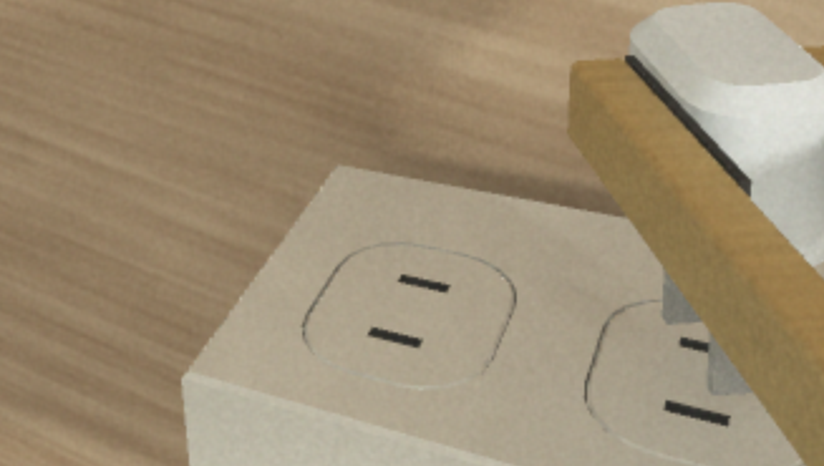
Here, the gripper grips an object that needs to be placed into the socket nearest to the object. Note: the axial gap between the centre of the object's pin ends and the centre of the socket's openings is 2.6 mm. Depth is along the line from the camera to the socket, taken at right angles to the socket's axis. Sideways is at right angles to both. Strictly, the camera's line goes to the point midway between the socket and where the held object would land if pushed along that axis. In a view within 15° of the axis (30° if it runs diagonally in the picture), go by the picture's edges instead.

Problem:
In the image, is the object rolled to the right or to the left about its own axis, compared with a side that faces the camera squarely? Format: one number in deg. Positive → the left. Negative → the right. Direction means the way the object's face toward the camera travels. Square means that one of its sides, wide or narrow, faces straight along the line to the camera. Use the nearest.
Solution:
-26
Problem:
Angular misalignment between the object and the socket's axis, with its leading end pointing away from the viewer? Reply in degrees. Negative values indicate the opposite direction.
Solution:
2
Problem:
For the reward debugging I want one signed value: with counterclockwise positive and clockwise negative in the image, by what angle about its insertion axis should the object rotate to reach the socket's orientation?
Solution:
-30°
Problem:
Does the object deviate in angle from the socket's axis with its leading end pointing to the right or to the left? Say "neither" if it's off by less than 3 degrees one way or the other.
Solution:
neither
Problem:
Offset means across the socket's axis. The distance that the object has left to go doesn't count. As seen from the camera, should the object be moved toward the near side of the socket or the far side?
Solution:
near
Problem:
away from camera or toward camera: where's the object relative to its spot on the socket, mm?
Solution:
away from camera, 1.5 mm
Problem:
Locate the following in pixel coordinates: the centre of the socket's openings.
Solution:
[703, 379]
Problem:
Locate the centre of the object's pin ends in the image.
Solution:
[712, 355]
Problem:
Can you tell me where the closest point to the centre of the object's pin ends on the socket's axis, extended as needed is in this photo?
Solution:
[704, 361]
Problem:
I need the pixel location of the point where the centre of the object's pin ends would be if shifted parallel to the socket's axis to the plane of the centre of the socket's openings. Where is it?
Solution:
[711, 373]
